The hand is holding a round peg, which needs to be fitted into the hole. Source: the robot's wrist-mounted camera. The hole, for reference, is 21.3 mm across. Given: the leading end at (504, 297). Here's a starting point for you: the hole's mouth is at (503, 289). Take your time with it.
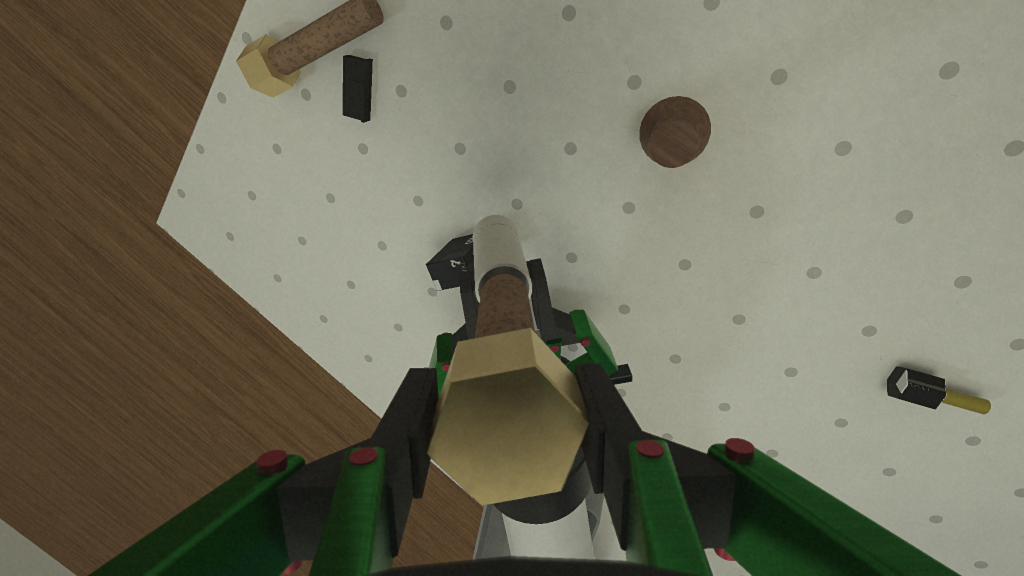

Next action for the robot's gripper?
Tilt the round peg's rear end 2.1° right and 10.8° to the far side, pivoting on its leading end. Then guide it straight in.
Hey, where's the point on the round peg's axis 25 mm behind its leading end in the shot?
(504, 317)
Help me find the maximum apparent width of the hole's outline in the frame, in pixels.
51
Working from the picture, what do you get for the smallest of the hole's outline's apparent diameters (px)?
45
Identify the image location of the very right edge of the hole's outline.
(529, 285)
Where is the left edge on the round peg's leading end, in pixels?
(481, 300)
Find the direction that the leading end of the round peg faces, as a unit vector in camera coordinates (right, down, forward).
[-0.02, -0.27, 0.96]
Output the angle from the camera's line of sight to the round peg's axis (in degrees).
16.6
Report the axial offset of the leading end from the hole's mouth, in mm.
8
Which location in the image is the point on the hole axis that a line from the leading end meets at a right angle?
(505, 298)
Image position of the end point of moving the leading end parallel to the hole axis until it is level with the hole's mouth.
(503, 288)
